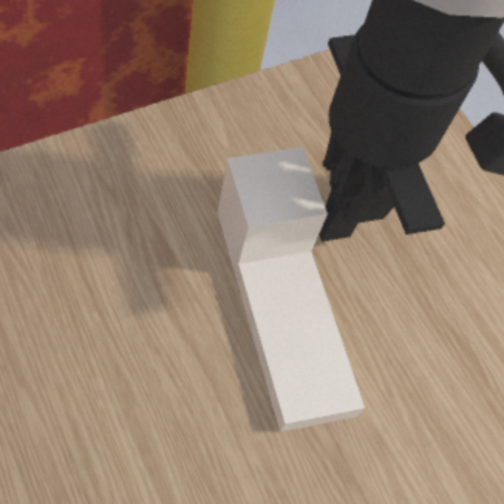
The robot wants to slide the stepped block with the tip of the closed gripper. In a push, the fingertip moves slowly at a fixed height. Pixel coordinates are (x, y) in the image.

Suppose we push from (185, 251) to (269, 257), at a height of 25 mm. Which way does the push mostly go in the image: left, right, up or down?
right

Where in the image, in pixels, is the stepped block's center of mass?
(278, 258)

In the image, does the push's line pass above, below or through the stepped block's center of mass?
Through it

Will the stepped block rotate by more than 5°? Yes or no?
No
